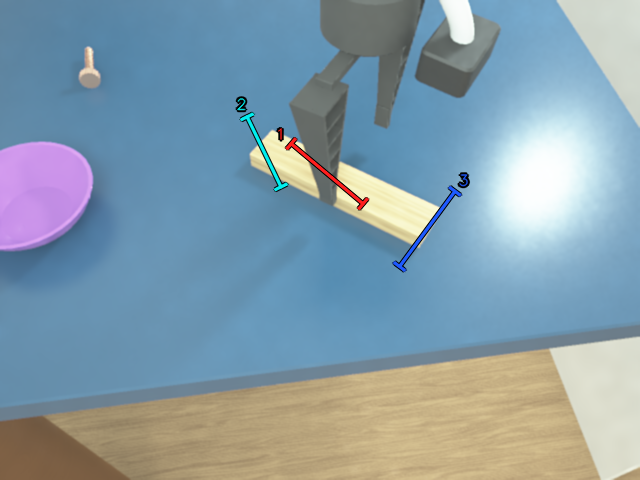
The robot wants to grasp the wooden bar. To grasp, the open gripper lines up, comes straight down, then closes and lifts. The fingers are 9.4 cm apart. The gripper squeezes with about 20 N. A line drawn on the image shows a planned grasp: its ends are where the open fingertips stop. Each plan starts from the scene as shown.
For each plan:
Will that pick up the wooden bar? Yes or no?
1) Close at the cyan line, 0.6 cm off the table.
No
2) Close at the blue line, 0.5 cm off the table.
Yes
